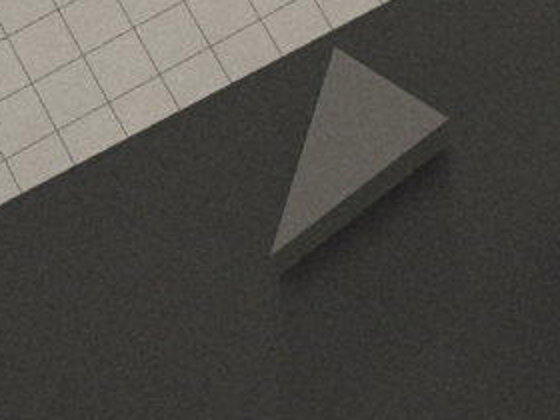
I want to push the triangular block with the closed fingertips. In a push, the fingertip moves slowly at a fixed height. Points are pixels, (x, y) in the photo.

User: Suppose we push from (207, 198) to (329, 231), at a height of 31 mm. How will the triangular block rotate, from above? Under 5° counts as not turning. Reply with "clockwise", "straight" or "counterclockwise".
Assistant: counterclockwise
